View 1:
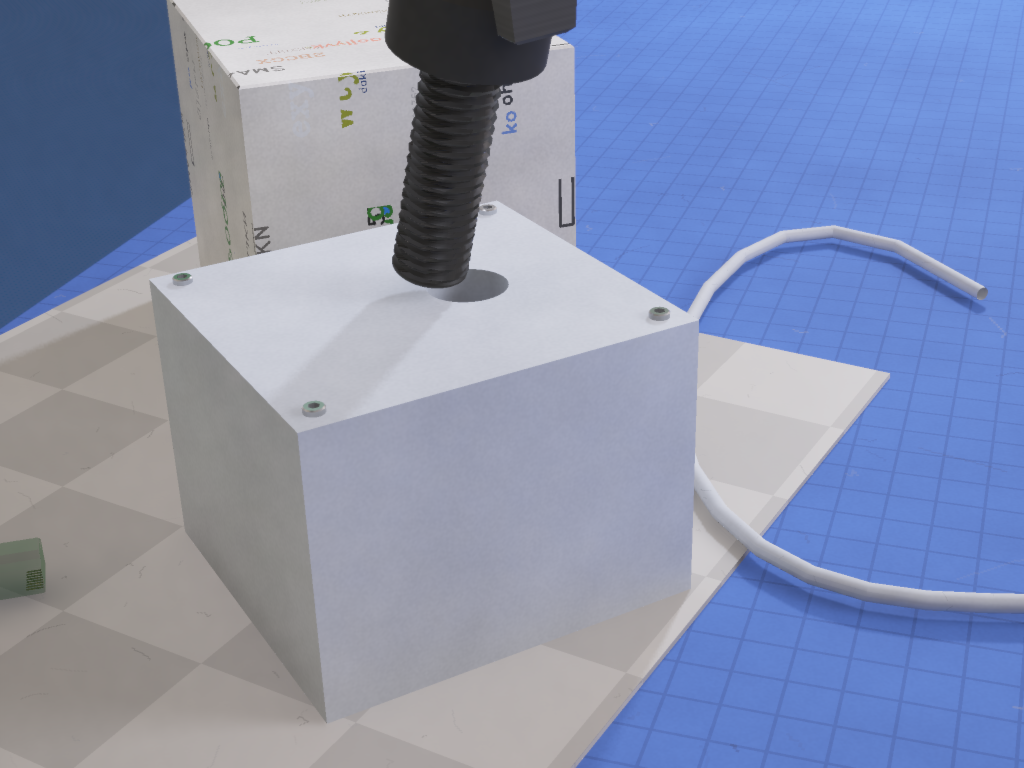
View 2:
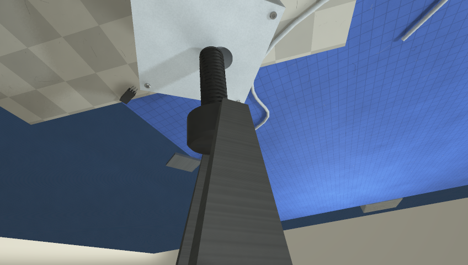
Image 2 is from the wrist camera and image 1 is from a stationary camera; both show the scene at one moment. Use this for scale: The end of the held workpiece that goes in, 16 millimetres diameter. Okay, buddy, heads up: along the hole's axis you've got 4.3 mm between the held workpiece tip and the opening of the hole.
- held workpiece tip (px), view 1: (429, 268)
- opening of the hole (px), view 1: (467, 285)
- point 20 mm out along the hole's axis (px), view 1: (463, 192)
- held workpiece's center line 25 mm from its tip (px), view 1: (447, 159)
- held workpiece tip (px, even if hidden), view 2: (211, 55)
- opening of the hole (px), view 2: (220, 58)
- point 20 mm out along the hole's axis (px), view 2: (221, 75)
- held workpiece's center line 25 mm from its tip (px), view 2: (213, 85)
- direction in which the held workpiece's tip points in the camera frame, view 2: [-0.10, -0.90, 0.43]
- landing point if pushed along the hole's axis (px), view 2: (211, 52)
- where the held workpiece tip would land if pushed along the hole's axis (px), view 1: (430, 288)
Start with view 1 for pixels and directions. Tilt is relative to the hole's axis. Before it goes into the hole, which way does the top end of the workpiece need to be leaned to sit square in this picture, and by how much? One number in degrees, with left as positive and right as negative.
11°
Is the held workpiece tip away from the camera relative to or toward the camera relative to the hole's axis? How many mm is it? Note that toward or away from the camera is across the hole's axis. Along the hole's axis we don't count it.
1 mm toward
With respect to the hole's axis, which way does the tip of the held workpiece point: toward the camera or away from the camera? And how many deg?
9° away
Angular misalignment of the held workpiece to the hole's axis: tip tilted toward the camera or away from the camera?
away
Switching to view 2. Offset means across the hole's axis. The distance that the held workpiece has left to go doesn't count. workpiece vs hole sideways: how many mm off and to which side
6 mm, left
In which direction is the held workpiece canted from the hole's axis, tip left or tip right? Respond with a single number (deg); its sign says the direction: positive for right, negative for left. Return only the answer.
-2
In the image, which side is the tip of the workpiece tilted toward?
Left
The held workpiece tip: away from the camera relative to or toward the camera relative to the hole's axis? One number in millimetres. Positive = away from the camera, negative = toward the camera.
-4
